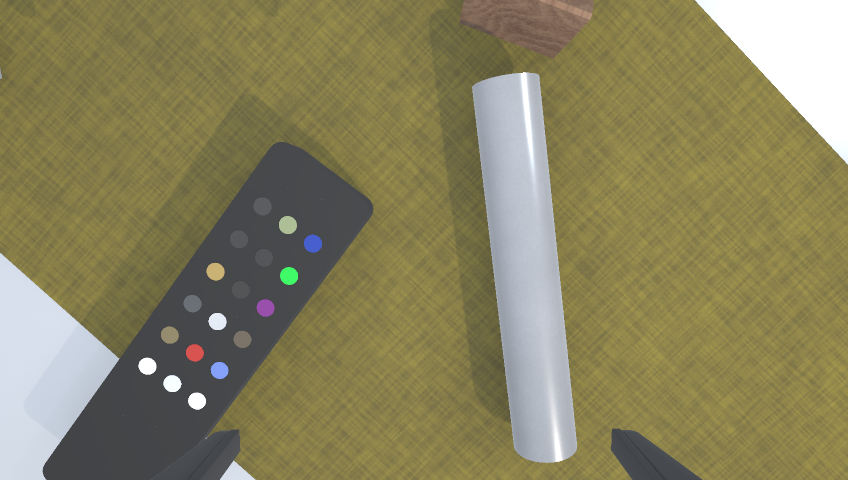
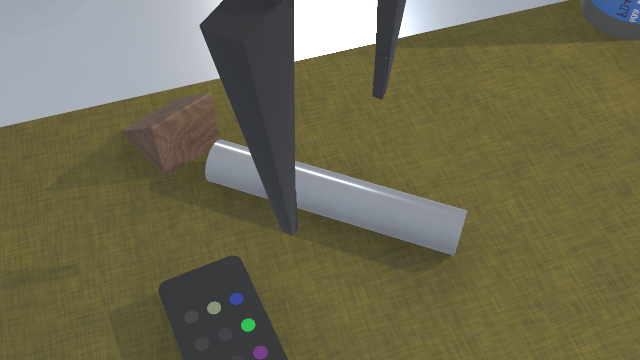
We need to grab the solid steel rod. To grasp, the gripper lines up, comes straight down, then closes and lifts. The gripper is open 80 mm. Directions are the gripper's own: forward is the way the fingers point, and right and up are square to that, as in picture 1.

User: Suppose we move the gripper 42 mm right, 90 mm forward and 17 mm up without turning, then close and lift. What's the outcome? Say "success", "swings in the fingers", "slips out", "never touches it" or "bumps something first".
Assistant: success

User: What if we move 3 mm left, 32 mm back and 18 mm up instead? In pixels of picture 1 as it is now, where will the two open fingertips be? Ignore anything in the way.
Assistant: (130, 439) and (685, 438)

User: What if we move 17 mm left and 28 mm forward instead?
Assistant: (219, 387) and (509, 386)
